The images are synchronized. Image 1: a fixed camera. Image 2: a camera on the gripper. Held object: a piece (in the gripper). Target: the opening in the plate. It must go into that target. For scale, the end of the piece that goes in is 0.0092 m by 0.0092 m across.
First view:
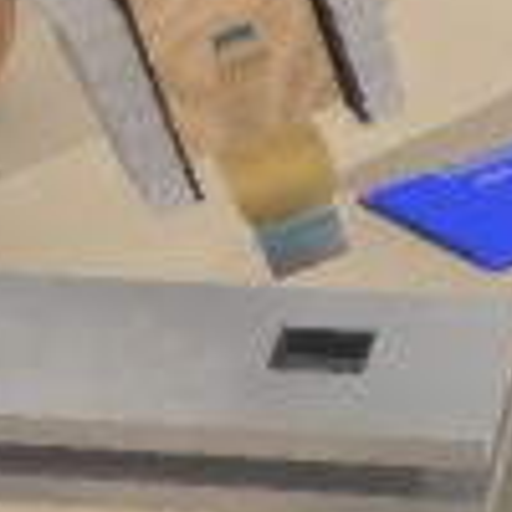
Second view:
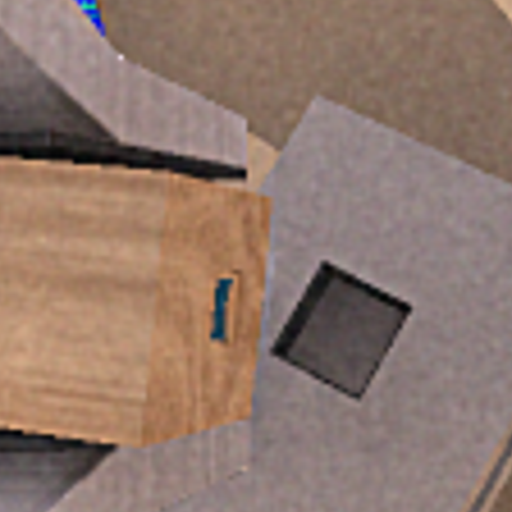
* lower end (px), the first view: (303, 248)

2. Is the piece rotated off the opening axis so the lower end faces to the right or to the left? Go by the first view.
right

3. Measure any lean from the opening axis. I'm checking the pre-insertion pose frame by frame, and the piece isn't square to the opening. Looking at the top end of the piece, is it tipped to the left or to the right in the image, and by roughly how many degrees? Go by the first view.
To the left, about 15°
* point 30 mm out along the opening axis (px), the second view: (247, 228)

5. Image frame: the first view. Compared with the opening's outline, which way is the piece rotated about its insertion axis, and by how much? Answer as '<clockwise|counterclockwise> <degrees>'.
counterclockwise 21
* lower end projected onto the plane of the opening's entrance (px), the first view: (305, 314)

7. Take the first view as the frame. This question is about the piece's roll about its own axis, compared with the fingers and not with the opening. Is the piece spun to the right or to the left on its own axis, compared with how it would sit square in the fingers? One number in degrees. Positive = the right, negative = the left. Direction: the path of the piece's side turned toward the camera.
-7
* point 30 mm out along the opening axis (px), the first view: (316, 102)
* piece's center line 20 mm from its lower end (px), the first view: (252, 103)

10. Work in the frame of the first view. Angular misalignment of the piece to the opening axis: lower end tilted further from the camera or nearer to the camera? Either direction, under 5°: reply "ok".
further

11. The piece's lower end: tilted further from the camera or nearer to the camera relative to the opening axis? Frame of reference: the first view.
further
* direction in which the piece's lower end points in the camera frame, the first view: [0.29, 0.84, 0.45]

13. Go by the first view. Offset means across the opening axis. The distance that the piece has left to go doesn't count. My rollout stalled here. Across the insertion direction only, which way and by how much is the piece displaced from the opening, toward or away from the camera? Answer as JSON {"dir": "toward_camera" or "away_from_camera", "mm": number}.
{"dir": "away_from_camera", "mm": 9.3}

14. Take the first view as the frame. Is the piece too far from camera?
Yes
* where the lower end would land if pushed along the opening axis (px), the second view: (252, 319)
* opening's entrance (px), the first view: (322, 350)
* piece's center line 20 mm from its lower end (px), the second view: (160, 295)
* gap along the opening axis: 8.2 mm
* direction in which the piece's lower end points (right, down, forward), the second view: [0.20, 0.00, 0.98]
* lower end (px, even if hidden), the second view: (226, 295)

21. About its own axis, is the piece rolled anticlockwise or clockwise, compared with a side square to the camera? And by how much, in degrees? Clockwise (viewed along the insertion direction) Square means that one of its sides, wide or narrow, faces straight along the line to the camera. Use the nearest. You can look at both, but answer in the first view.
Can't tell exactly from this view: probably between 21° clockwise and 9° anticlockwise. A closer look or another angle would help.
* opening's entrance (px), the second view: (340, 329)

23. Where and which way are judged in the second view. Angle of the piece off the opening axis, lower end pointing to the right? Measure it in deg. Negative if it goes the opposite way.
-2

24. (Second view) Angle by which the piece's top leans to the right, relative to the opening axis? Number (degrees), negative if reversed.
2

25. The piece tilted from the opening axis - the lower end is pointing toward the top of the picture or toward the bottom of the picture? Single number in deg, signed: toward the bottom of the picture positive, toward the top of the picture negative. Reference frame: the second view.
-17
